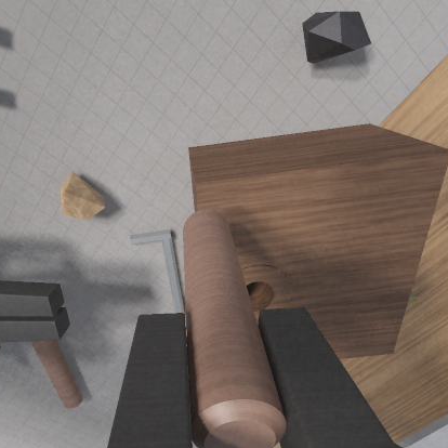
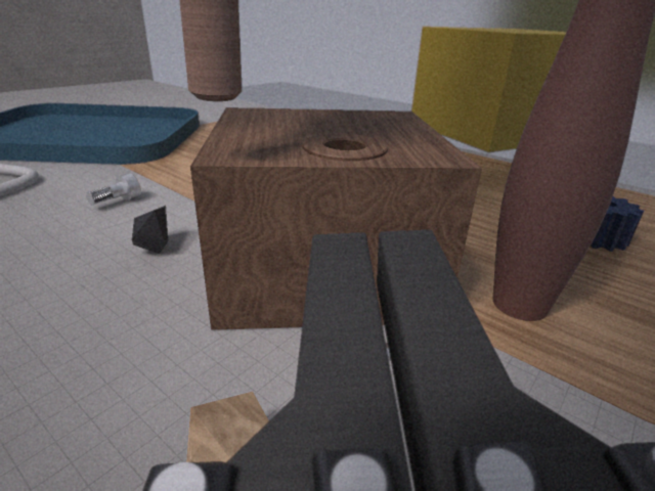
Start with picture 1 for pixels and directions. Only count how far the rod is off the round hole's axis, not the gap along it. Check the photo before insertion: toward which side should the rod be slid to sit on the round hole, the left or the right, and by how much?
The right, 10.3 mm

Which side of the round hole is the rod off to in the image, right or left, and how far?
Left, 10.3 mm

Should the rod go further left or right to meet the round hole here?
right

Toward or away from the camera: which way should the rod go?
Away from the camera

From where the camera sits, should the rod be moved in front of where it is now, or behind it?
behind
